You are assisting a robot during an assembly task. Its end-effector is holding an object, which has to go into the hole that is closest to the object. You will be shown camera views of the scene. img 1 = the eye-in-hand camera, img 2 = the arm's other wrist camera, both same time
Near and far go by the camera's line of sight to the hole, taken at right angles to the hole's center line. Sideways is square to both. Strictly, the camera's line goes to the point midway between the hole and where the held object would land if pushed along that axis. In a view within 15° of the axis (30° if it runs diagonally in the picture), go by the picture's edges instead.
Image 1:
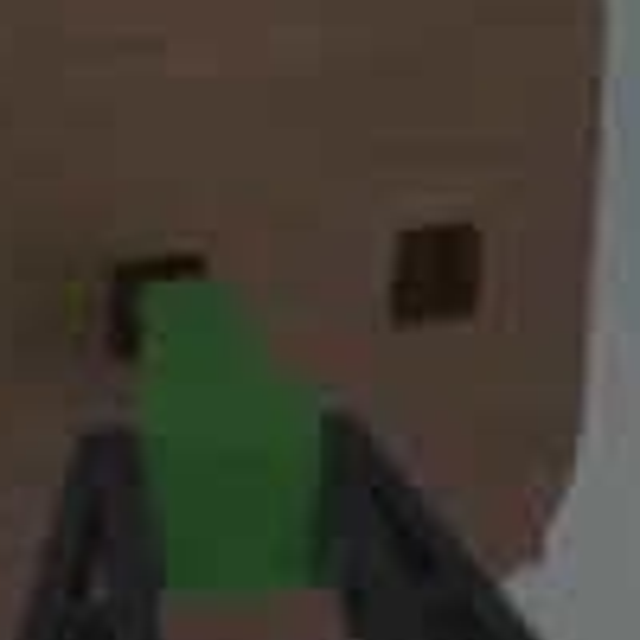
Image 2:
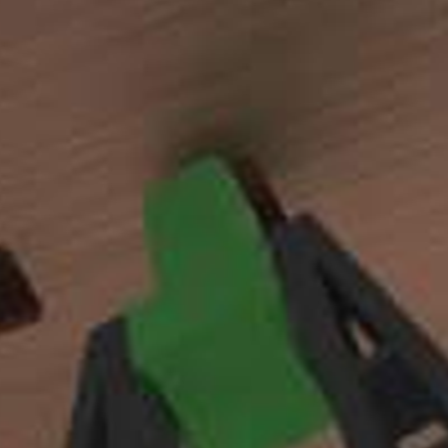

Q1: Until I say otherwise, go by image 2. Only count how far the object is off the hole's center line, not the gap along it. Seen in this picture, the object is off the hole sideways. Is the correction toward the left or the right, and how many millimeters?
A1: Toward the right, 2 mm
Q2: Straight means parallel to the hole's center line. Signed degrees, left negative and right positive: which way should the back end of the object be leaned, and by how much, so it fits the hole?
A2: -12°
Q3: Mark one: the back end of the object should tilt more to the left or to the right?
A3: left
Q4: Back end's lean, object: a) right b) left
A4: a
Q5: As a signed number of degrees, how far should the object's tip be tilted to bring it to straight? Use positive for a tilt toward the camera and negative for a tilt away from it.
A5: +16°
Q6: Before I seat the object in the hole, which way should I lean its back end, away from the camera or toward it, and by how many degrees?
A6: Away from the camera, by 16 degrees.
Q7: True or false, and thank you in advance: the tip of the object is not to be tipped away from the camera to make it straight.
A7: True
